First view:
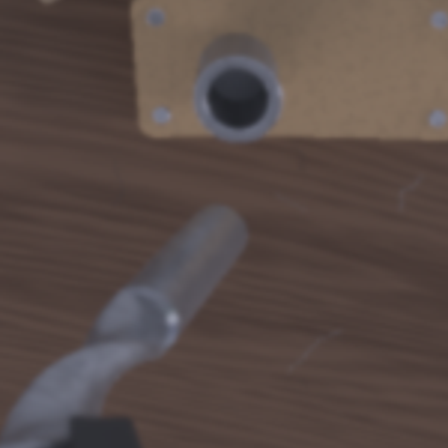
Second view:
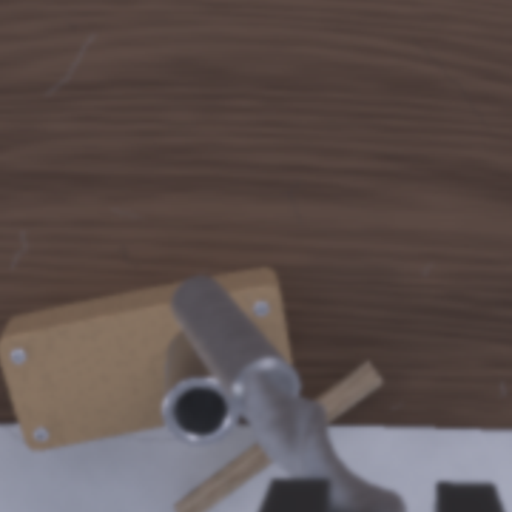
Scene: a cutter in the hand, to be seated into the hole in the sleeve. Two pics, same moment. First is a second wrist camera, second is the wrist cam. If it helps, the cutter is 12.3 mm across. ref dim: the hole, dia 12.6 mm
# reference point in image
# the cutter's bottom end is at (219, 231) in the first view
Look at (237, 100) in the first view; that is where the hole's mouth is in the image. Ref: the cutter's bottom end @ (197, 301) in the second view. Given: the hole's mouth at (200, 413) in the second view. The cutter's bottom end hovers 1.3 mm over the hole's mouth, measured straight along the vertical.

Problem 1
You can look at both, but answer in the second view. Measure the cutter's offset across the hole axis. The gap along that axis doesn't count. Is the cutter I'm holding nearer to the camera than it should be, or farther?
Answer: It's nearer than it should be.

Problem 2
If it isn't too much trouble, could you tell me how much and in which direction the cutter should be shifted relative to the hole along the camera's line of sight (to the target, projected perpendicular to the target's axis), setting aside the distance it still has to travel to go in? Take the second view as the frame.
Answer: 28.0 mm away from the camera

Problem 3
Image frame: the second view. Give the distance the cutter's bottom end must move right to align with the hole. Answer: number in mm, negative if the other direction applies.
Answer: 0.5

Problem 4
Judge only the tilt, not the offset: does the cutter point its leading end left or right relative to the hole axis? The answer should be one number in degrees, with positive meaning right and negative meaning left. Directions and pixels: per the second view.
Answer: -14

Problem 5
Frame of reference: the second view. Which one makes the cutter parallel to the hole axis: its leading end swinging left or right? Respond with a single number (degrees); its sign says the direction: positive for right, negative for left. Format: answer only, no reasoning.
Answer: 14
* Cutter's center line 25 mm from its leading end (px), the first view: (186, 270)
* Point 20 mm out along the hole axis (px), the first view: (238, 123)
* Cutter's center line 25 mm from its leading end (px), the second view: (227, 340)
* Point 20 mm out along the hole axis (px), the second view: (201, 454)
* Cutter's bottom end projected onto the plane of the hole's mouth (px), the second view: (197, 299)
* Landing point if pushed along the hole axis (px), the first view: (219, 229)

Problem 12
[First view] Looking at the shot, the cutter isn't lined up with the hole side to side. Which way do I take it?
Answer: Right
